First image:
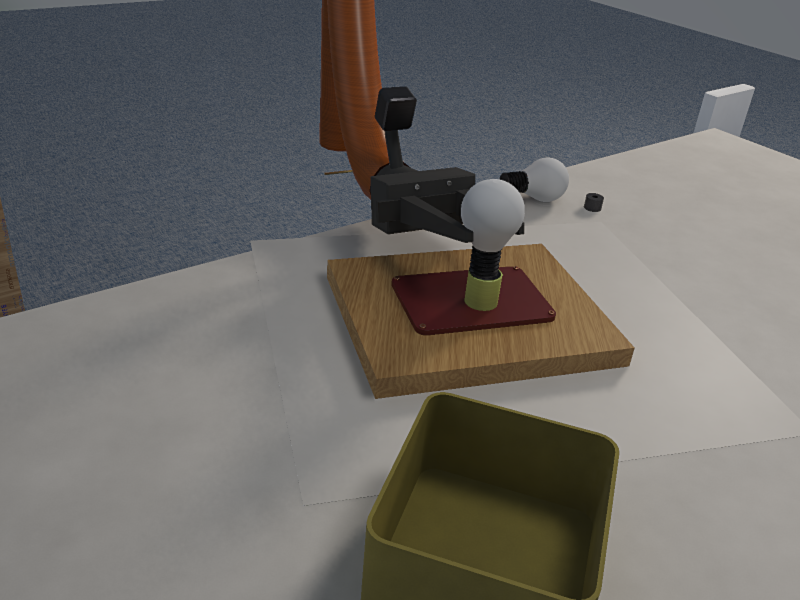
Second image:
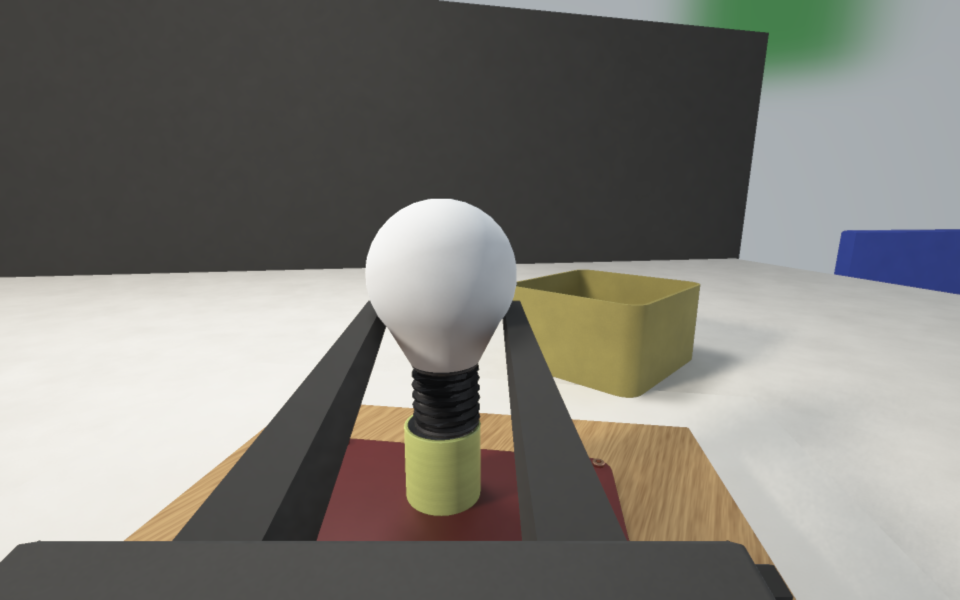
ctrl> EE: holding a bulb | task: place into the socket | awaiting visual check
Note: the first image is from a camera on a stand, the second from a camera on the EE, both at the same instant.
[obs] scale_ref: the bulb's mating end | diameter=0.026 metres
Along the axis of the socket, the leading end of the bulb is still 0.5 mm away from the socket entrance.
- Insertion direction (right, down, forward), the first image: [-0.07, 0.84, 0.54]
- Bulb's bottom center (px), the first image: [483, 271]
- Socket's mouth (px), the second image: [442, 422]
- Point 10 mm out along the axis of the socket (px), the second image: [442, 398]
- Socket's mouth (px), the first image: [485, 272]
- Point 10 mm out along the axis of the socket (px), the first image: [487, 262]
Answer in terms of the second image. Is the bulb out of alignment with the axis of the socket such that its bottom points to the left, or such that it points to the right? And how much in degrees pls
Right, 1 deg
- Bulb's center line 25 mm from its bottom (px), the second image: [445, 361]
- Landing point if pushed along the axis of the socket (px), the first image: [483, 272]
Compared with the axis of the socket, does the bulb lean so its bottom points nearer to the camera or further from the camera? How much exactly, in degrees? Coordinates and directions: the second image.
Further, 1 deg
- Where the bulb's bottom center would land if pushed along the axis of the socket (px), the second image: [447, 423]
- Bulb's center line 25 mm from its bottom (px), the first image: [487, 246]
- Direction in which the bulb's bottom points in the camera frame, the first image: [-0.08, 0.86, 0.51]
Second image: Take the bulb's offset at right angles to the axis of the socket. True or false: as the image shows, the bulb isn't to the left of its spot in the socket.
True
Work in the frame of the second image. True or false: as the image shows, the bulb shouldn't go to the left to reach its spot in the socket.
False
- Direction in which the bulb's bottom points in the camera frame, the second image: [0.01, 0.97, 0.25]
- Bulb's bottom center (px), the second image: [447, 422]
